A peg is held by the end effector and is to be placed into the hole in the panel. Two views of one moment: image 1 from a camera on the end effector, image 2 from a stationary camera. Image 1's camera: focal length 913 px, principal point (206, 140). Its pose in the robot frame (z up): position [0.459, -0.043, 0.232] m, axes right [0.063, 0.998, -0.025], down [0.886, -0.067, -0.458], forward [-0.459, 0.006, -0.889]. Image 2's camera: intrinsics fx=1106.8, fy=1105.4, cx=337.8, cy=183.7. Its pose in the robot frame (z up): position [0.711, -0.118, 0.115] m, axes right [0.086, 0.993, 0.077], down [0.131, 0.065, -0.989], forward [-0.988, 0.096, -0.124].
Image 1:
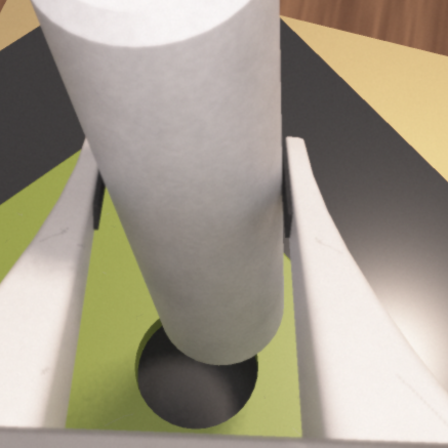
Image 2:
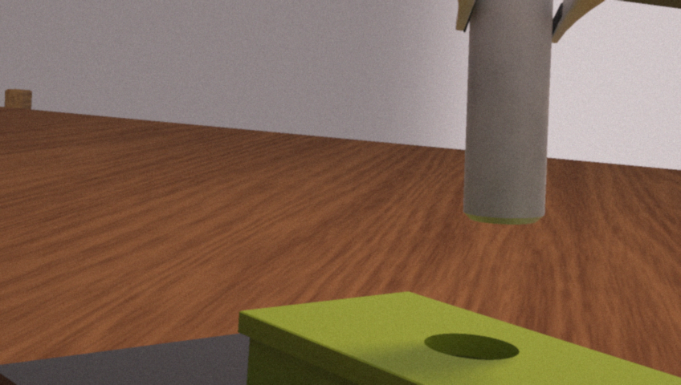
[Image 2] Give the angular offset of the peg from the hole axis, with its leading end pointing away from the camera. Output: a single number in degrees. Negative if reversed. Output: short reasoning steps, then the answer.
If it were straight, the peg would be seen about 82° from end-on
It's seen about 82° from end-on
Its top leans 82 - 82 = 0°
Final answer: 0

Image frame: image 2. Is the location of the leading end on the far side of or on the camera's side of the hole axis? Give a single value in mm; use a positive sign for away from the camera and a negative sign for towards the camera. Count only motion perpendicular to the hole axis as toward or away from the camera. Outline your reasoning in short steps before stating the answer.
Image 2: leading end at (503, 219), hole at (471, 346)
Image 1: leading end at (222, 306), hole at (196, 365)
Let g be the gap along the axis, d the offset away from image 2's camera, and s the offset to the right in image 2
s ≈ 5.5 mm
In image 2 it looks 36.0 mm out along the axis: 0.97 g + 0.26 d = 36.0
In image 1 it looks 9.6 mm out along the axis: 0.24 g + 0.92 d - 0.31 s = 9.6
Solving: g = 36.4 mm, d = 2.8 mm
Final answer: +2.8

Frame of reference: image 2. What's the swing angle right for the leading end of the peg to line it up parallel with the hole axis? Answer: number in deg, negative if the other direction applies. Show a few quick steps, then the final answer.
Leading end at (503, 219)
50 mm back along its center line: (510, 40)
If it were straight, that would be at (520, 40)
The difference has a component of 10.6 px left
At about 3.67 px/mm, that's 10.6 / 3.67 = 2.9 mm
Its top leans asin(2.9 / 50) = 3° that way, so its leading end points right
Final answer: -3

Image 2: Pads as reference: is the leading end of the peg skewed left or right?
right

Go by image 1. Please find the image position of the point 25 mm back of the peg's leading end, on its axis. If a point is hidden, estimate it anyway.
(211, 256)

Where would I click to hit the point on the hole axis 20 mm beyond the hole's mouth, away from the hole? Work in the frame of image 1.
(193, 341)

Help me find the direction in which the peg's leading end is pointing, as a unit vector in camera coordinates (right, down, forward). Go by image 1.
[0.08, 0.48, 0.88]

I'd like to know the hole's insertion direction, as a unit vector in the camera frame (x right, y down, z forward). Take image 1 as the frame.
[0.03, 0.46, 0.89]

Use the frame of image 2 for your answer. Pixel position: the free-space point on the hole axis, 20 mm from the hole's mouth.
(478, 277)

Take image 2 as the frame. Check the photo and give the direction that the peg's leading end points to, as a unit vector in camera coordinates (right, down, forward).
[-0.02, 0.99, 0.10]

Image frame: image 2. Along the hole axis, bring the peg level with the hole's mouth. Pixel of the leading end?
(491, 345)

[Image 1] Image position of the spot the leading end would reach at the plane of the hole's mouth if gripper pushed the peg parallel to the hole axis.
(223, 355)

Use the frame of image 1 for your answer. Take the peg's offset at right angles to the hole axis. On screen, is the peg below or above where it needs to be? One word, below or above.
above

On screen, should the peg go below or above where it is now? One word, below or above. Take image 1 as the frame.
below
